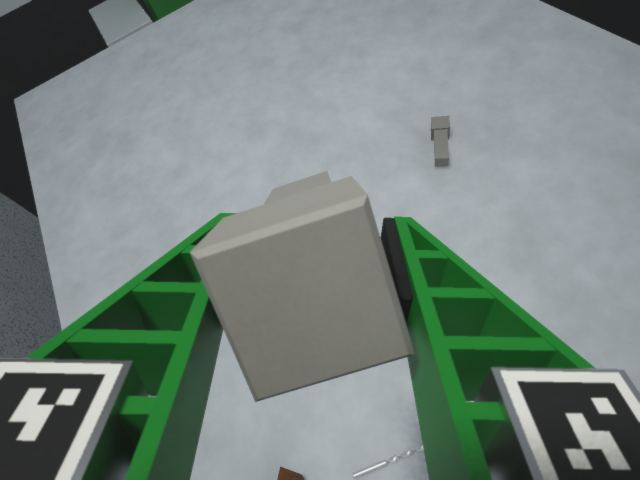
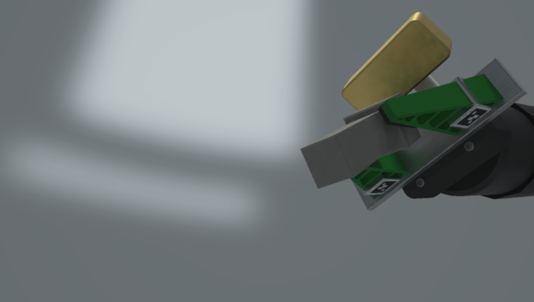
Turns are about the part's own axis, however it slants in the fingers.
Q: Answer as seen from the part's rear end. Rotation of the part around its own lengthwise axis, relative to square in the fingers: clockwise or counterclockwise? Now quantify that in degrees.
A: 19 degrees counterclockwise
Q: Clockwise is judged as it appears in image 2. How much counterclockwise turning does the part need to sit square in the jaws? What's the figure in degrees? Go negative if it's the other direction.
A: +19
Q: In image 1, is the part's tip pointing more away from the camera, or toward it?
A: away
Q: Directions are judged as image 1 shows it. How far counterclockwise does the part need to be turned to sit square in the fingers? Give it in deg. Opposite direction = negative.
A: -19
